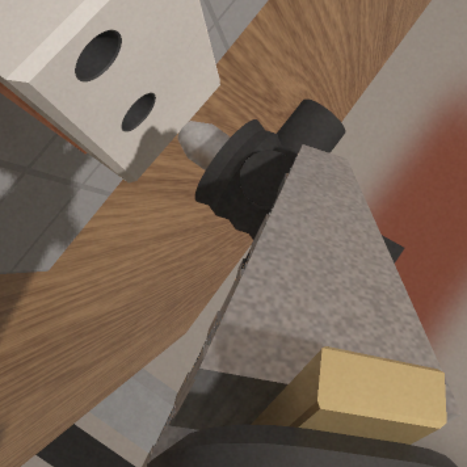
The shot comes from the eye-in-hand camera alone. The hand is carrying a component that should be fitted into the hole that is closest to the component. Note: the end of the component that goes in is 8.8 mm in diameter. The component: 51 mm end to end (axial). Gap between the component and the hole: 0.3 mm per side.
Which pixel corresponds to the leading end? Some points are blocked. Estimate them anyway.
(185, 130)
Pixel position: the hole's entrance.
(139, 112)
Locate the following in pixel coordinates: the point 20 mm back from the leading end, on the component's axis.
(263, 186)
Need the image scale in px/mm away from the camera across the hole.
1.9
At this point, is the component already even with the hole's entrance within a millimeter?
no
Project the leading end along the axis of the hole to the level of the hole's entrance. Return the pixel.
(147, 102)
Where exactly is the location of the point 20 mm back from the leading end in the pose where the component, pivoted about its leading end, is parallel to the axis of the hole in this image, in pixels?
(263, 187)
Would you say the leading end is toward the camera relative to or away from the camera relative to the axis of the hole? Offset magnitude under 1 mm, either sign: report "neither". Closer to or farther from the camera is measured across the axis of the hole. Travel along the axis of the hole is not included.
neither
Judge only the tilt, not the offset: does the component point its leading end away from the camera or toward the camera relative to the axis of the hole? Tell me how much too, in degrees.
away, 0.8°
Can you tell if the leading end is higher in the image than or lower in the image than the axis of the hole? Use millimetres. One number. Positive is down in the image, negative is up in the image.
-2.7
